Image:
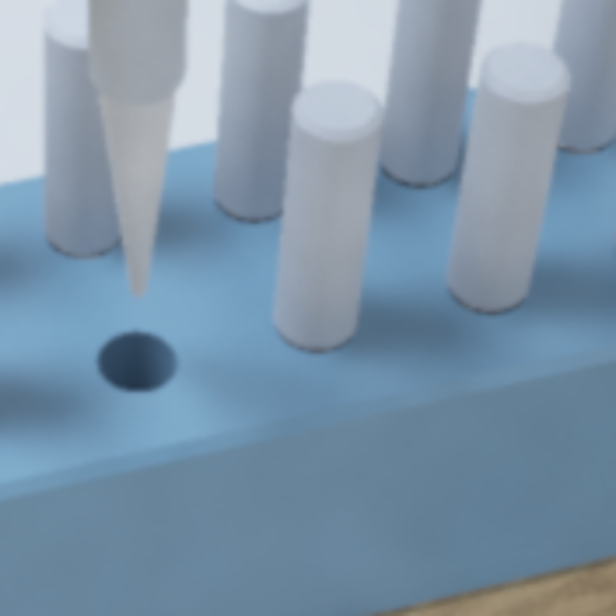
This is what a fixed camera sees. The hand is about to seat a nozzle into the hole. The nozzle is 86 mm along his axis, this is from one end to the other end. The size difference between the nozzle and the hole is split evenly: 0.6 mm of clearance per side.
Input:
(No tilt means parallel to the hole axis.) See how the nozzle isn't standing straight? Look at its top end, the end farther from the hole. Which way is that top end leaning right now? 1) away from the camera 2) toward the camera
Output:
2
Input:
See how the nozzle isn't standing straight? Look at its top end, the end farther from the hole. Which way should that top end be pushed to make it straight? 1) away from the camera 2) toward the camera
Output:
1
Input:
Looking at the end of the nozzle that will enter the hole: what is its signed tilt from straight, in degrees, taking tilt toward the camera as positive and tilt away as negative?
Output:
-10.2°
